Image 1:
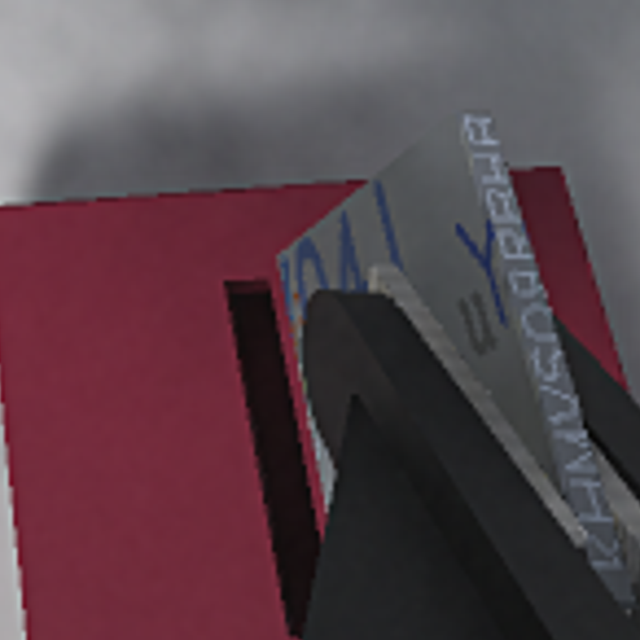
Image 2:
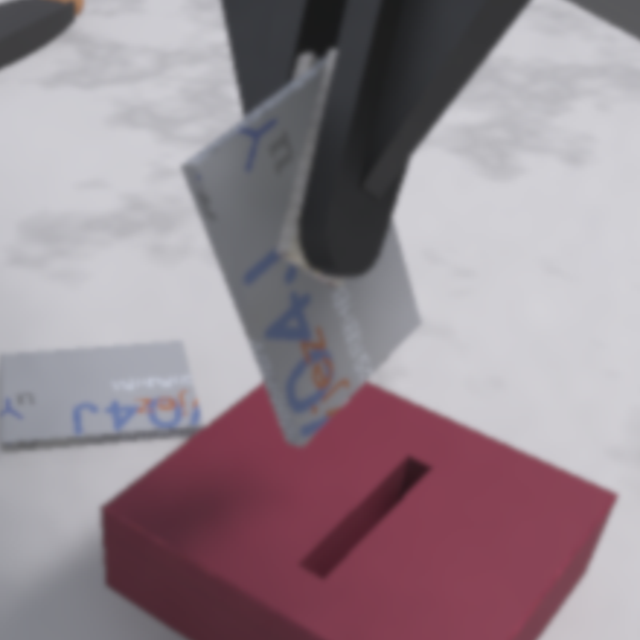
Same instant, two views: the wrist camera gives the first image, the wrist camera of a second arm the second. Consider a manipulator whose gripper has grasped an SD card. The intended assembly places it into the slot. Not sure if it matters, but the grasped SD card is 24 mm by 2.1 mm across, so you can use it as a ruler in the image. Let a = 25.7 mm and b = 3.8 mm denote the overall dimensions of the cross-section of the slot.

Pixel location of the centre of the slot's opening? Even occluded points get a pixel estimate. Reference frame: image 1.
(278, 449)
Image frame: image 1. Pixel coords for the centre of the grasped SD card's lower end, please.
(325, 435)
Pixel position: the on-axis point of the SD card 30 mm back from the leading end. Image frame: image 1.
(522, 342)
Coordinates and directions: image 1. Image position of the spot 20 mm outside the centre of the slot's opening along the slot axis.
(271, 450)
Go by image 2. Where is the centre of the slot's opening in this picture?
(368, 513)
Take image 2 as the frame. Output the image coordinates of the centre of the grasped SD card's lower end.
(358, 382)
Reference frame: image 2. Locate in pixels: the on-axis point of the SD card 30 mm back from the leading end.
(274, 124)
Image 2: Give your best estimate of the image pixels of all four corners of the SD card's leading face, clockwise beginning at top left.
(407, 323), (422, 324), (303, 448), (288, 445)
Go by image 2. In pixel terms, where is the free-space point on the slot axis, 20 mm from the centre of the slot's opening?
(392, 383)
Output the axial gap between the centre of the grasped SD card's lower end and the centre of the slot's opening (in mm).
18.8 mm
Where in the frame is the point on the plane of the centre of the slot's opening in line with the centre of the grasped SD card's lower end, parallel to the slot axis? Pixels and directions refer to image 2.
(339, 503)
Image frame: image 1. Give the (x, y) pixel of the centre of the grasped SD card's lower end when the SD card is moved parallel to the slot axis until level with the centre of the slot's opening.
(324, 436)
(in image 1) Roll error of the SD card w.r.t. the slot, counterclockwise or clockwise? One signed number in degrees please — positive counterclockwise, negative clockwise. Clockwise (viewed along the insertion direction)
-2
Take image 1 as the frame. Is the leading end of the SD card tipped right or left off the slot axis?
left
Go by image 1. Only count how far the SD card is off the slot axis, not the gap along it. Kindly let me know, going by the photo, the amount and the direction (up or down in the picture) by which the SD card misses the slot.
Up, 0.9 mm
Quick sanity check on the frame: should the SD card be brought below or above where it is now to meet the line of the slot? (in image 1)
Below
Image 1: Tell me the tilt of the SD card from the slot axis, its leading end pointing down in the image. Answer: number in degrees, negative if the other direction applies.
8
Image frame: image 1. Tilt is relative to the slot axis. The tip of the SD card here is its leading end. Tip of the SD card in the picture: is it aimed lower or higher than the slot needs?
lower
